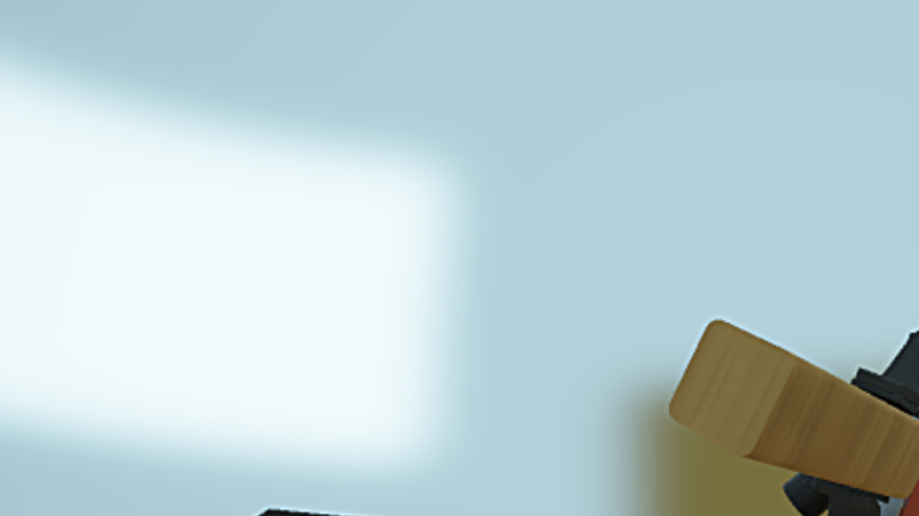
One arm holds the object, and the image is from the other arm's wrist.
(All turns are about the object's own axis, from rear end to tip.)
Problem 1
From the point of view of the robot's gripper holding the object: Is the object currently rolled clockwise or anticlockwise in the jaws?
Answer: Anticlockwise

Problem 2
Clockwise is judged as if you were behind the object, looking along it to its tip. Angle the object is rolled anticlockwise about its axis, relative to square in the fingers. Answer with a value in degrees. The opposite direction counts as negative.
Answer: +5

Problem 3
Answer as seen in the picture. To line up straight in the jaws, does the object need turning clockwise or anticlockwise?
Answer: Anticlockwise

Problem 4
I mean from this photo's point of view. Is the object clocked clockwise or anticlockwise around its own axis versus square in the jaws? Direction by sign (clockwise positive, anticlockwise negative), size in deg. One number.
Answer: +5
